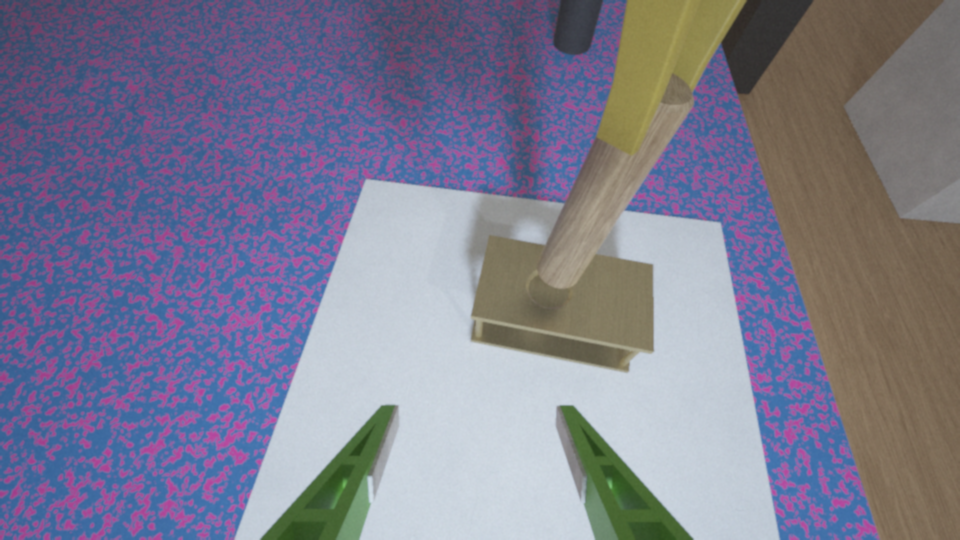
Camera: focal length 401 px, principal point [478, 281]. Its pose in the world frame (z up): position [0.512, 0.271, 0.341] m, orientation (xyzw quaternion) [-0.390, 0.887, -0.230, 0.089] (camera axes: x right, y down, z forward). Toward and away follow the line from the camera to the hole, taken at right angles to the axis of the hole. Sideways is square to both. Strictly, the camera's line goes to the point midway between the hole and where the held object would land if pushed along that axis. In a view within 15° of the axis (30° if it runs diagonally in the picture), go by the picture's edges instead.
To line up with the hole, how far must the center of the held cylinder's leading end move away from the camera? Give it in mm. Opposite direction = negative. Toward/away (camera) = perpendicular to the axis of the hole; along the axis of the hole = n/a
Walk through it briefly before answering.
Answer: Lower end at [557, 271], hole at [549, 287]
Gap along the axis ≈ 27.2 mm
Pushed straight in, it lands at [549, 290]
Its miss has a component of 2.8 px closer to the camera
Scale that way ≈ 1.23 px/mm
Offset = 2.8 / 1.23 = 2.3 mm
So: 2.3
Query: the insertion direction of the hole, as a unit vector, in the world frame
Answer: [0.00, 0.00, -1.00]
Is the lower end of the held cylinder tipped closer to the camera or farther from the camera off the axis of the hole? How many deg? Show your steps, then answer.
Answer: If it were straight, the held cylinder would be seen about 32° from end-on
It's seen about 39° from end-on
Its upper end leans 39 - 32 = 7° farther from the camera, so its lower end points closer to the camera
So: 7° closer
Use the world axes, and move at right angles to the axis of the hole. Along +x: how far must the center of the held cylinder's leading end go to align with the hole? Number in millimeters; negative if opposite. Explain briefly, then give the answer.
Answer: Move right ≈ -0.8 mm, along [-0.91, -0.41, 0.00]
Move farther from the camera ≈ 2.3 mm, along [0.41, -0.91, 0.00]
x: -0.8 × -0.91 + 2.3 × 0.41 = 1.7 mm
So: 1.7
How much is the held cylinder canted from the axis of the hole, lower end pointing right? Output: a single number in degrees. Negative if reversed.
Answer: -5
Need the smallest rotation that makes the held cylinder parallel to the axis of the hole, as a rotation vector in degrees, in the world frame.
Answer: [-8, 2, 0]
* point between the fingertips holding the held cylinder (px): [638, 127]
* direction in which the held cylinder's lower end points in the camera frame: [-0.14, 0.53, 0.84]
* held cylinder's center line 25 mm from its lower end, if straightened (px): [565, 250]
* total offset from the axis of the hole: 2.4 mm
